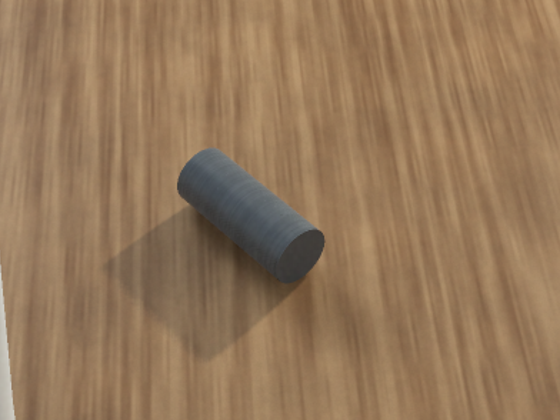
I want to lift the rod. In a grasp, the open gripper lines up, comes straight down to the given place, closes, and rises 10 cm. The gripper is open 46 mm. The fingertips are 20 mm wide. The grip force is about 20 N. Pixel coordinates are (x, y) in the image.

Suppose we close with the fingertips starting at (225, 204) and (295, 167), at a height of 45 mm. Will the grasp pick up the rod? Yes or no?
No
